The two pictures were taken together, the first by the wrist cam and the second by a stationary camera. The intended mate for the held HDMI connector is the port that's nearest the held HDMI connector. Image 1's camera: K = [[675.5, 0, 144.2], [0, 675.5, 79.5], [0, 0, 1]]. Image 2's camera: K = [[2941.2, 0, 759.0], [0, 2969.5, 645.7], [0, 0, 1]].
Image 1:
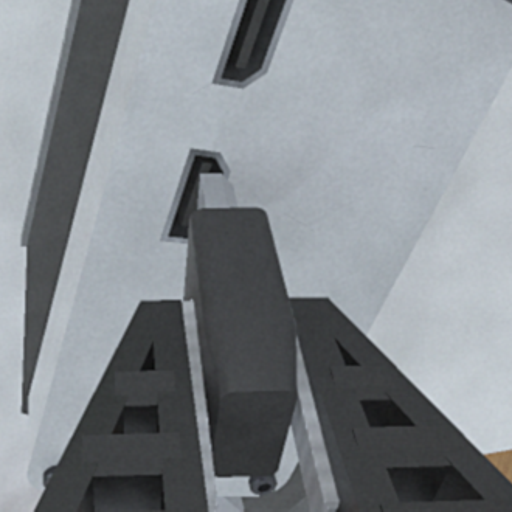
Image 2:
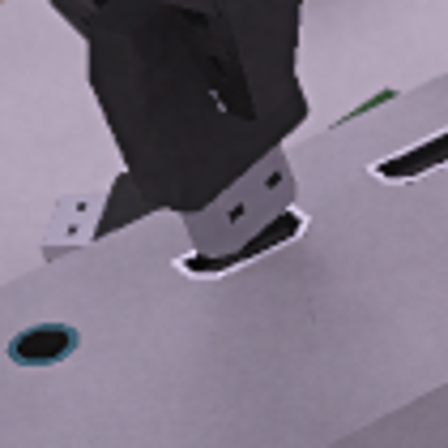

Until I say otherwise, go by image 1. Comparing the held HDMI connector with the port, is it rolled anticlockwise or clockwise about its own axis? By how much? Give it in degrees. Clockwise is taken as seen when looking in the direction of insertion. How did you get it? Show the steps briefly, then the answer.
Across its tip, its midline runs from x=196, y=210 to x=229, y=210
Matched to the port, that would run from x=197, y=207 to x=228, y=213
So it's rolled about 14° anticlockwise
=> 14° anticlockwise
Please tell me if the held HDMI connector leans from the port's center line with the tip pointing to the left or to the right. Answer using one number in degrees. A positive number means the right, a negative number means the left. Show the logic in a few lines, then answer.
Tip at x=213, y=210
30 mm back along its center line: x=249, y=428
If it were straight, that would be at x=280, y=406
The difference has a component of 36.4 px to the left
At about 10.14 px/mm, that's 36.4 / 10.14 = 3.6 mm
Its rear end leans asin(3.6 / 30) = 7° that way, so its tip points to the right
=> 7
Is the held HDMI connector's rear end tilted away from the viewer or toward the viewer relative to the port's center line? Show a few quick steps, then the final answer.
Tip at x=213, y=210
30 mm back along its center line: x=249, y=428
If it were straight, that would be at x=280, y=406
The difference has a component of 14.9 px away from the viewer
At about 6.28 px/mm, that's 14.9 / 6.28 = 2.4 mm
Its rear end leans asin(2.4 / 30) = 5° that way, so its tip points toward the viewer
=> away
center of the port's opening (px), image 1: x=197, y=198
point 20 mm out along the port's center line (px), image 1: x=231, y=306
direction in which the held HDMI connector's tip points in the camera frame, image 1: [-0.04, -0.56, 0.82]
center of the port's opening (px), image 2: x=246, y=245
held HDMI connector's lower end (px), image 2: x=253, y=222
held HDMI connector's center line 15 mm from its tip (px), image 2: x=208, y=111
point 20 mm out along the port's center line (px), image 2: x=211, y=91
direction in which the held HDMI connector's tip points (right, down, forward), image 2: [0.21, 0.70, 0.69]
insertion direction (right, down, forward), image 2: [0.07, 0.73, 0.68]
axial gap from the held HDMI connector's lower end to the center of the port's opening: 3.3 mm
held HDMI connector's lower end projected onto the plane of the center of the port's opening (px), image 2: x=259, y=247
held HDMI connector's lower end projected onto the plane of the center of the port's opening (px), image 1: x=208, y=195
